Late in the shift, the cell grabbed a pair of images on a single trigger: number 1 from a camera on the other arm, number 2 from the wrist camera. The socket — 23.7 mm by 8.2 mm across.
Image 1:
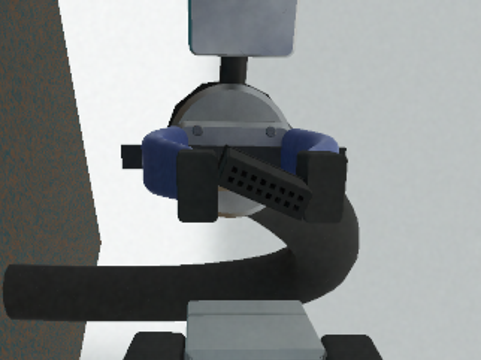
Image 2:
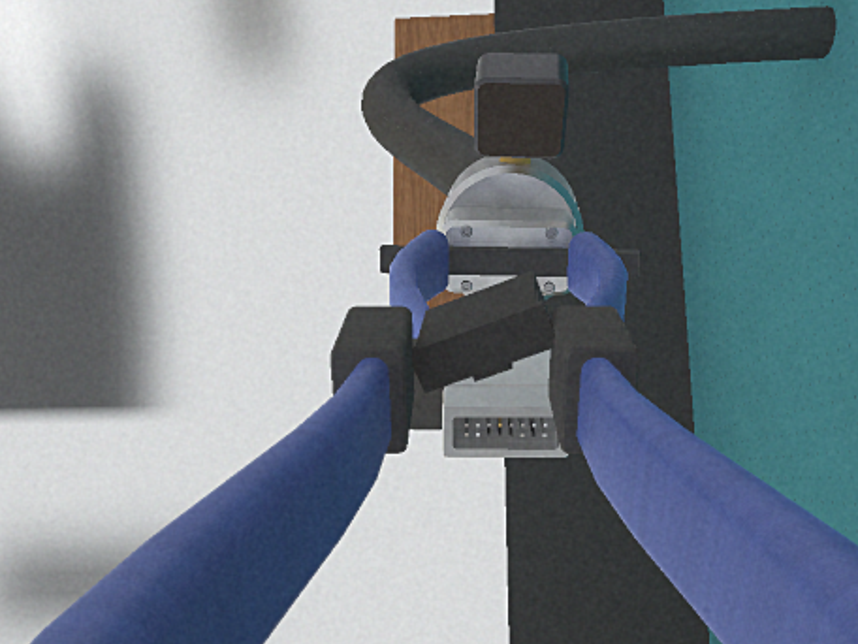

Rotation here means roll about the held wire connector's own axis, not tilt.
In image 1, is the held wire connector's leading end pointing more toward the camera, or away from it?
toward
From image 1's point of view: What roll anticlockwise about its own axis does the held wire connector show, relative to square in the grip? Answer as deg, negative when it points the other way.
-21.9
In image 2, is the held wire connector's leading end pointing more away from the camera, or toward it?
away
